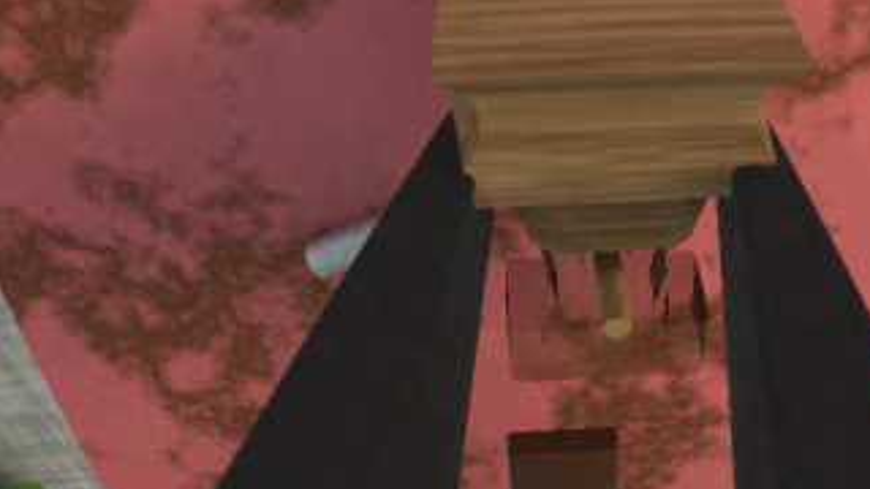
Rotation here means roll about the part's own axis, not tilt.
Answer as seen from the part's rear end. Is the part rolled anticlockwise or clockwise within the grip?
Anticlockwise
